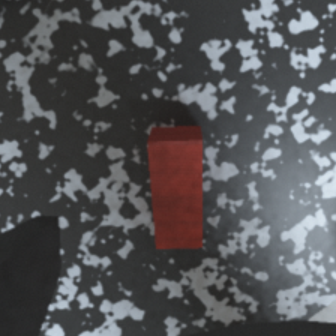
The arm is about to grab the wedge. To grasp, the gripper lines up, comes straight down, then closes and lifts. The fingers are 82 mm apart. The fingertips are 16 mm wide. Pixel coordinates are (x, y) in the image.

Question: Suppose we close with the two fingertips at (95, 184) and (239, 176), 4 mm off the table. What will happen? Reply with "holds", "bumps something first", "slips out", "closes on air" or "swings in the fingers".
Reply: holds
